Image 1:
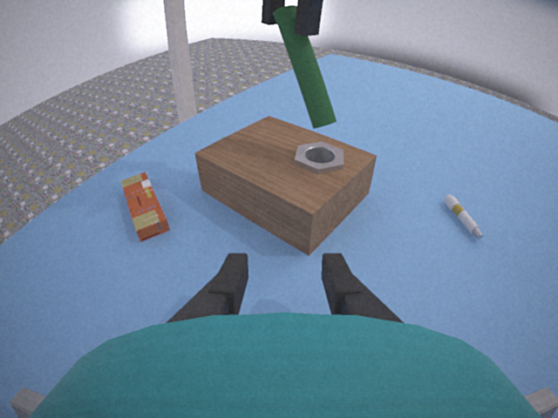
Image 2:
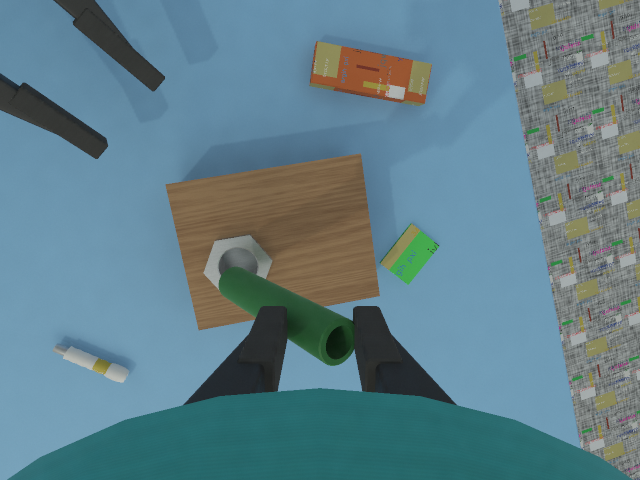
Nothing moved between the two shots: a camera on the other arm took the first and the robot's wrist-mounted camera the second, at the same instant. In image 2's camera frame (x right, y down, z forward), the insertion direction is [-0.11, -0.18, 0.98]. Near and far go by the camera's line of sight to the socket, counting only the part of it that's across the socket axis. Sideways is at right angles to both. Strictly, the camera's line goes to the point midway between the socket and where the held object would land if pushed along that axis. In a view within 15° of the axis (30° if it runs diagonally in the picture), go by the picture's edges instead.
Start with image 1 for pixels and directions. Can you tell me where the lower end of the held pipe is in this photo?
[324, 124]

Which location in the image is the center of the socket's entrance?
[320, 154]

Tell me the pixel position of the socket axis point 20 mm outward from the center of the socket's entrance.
[322, 127]

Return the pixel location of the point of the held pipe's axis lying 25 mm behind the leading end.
[312, 86]

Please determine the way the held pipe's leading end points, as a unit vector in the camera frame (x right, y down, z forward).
[0.32, 0.91, 0.28]

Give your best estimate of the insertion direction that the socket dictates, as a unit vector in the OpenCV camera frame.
[-0.01, 0.76, 0.64]

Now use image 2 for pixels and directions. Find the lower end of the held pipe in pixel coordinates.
[234, 282]

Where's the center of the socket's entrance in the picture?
[238, 267]

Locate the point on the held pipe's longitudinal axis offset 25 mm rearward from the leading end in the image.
[259, 297]

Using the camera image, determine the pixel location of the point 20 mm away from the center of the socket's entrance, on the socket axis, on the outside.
[234, 277]

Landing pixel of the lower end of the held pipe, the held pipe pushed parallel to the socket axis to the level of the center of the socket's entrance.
[238, 271]

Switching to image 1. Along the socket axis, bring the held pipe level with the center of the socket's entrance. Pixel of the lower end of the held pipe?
[322, 153]

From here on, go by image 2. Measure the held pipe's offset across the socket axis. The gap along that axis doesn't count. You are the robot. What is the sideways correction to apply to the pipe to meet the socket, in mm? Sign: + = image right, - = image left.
-0.8 mm

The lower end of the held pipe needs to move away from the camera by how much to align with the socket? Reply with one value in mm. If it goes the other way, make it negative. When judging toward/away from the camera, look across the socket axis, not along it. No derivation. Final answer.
-2.4

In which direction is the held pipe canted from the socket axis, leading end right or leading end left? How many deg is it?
28° left

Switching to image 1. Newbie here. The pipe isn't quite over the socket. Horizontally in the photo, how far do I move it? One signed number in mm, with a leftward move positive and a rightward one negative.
+1.6 mm

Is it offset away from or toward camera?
Away

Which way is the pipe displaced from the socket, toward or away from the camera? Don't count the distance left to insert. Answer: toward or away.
away
